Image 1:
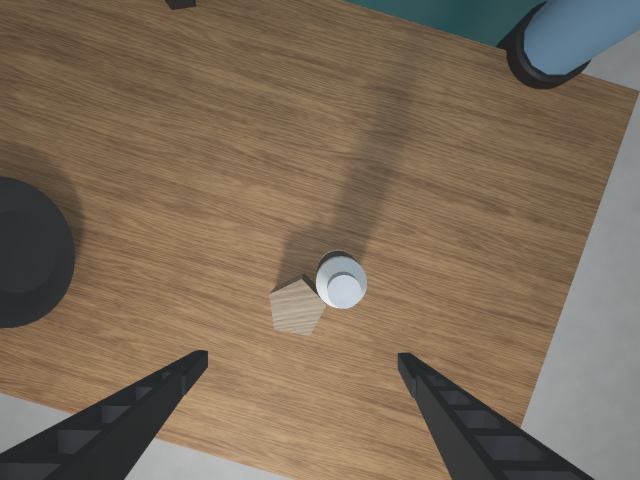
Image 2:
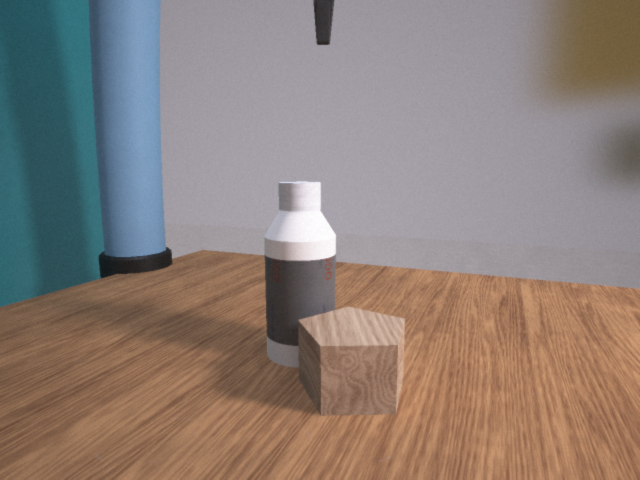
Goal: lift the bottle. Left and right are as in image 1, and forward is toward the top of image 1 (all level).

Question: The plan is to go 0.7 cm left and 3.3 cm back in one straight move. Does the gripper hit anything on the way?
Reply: No.
